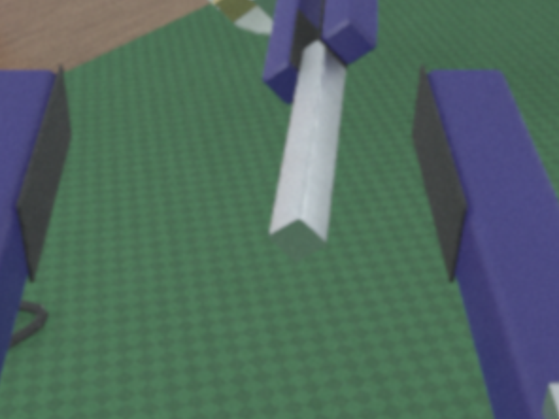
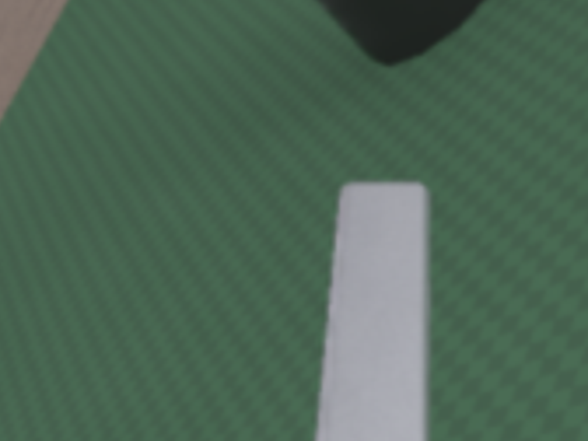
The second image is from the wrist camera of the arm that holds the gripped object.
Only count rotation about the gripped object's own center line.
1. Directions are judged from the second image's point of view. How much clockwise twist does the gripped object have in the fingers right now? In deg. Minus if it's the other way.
0
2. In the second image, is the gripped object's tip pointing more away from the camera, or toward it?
away
